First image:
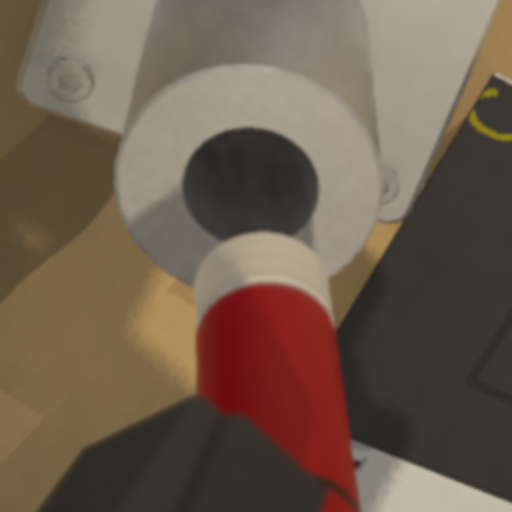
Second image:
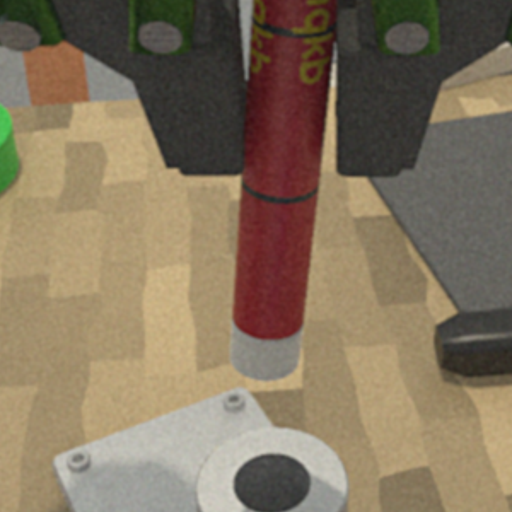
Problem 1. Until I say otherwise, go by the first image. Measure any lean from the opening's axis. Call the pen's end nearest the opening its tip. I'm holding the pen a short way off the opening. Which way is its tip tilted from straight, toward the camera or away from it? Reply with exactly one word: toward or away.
toward

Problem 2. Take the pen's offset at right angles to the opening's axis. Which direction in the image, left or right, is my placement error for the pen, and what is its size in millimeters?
Right, 1 mm

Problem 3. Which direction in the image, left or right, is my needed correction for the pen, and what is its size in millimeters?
Left, 1 mm

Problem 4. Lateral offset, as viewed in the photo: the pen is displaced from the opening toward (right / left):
Right

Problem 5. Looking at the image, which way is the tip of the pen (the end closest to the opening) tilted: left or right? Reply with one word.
left

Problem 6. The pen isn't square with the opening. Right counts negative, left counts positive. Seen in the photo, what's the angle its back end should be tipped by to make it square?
4°

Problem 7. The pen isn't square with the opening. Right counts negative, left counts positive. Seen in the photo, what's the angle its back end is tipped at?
-4°

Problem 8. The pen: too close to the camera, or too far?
Too close
